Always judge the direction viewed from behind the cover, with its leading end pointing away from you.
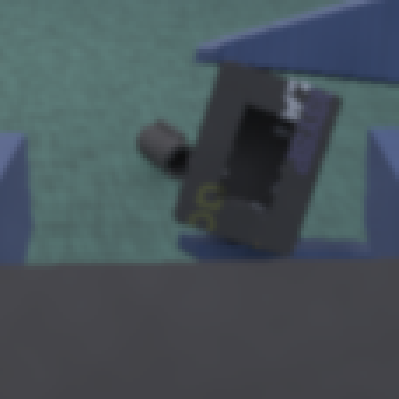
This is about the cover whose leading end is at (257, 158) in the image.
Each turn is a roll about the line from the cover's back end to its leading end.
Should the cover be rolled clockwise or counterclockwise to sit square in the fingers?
Clockwise
